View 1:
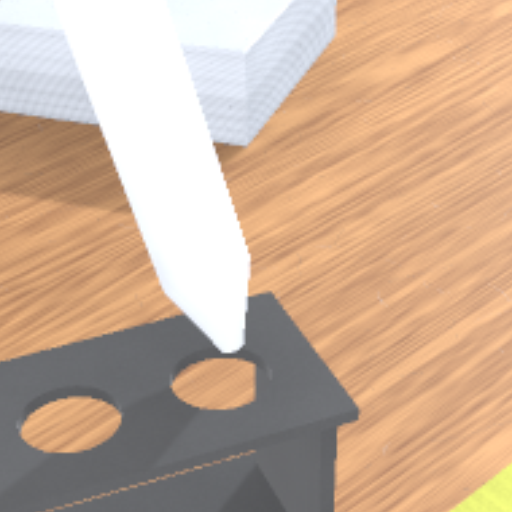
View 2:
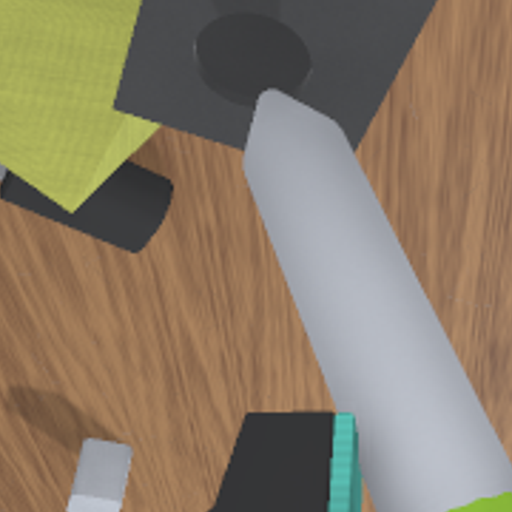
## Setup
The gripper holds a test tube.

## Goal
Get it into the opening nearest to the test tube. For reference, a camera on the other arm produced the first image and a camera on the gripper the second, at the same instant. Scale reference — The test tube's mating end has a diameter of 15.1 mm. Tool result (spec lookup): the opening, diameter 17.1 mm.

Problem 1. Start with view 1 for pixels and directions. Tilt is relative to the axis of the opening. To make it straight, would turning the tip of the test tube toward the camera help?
No
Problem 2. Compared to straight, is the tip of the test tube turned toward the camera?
Yes
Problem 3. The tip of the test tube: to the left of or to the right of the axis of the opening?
Right
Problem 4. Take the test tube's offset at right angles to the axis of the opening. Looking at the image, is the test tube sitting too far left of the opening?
No
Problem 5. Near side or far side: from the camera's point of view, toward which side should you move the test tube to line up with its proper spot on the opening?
Near side
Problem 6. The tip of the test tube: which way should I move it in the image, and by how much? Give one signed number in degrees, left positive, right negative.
16°
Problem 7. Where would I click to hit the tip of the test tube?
(232, 347)
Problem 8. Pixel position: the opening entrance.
(220, 377)
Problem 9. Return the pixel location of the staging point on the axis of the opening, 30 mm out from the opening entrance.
(211, 213)
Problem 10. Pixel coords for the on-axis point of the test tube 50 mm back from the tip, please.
(123, 41)
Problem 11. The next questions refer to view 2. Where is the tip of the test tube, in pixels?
(270, 99)
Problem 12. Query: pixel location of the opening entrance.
(252, 62)
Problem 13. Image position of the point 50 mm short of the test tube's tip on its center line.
(380, 346)
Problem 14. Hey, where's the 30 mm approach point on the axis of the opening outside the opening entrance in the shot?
(227, 212)
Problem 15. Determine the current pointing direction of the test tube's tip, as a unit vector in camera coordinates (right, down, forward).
[-0.36, -0.71, 0.60]
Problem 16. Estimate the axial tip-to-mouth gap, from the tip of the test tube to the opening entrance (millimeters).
2.1 mm
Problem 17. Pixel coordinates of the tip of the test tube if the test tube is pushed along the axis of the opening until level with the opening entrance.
(271, 90)
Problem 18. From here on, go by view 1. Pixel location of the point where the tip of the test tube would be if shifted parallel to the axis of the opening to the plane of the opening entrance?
(233, 357)
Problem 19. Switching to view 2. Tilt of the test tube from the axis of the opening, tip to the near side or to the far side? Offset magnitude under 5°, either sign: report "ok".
Far side
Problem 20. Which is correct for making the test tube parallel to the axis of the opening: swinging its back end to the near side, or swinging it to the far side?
Far side
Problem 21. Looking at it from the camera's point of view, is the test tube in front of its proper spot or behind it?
behind
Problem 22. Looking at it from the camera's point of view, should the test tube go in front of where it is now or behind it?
front
